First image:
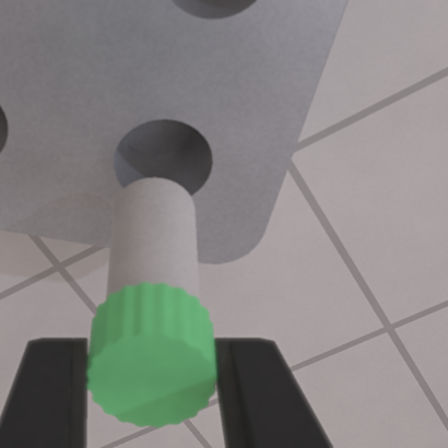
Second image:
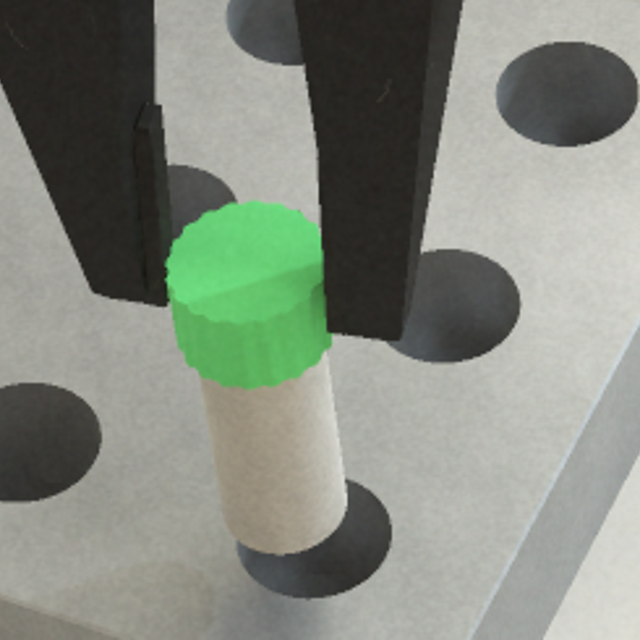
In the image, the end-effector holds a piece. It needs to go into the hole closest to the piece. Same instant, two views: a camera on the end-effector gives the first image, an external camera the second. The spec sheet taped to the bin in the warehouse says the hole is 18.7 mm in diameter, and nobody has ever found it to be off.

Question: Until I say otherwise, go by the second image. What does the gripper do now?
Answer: Tilt the piece's back end 2° right, pivoting on its tip. Shift the piece 3 mm right and 3 mm away from the camera. Then push it straight in.

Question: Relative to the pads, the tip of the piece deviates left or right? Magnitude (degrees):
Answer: Right, 3°
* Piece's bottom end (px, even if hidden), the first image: x=154, y=209
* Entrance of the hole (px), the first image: x=163, y=162
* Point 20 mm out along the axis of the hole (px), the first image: x=168, y=224
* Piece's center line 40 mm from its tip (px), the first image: x=151, y=364
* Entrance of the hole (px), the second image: x=313, y=535
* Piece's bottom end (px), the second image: x=285, y=509
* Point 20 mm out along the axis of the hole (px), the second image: x=304, y=427
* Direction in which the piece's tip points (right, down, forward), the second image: [0.04, 0.74, 0.67]
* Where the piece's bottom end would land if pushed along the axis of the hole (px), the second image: x=290, y=560
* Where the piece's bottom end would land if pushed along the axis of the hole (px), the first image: x=152, y=181

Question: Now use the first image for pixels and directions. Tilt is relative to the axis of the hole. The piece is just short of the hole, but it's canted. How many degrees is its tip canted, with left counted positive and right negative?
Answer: -3°

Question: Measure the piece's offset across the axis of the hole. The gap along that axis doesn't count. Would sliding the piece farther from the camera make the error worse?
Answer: Yes

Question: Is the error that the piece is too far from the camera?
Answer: Yes
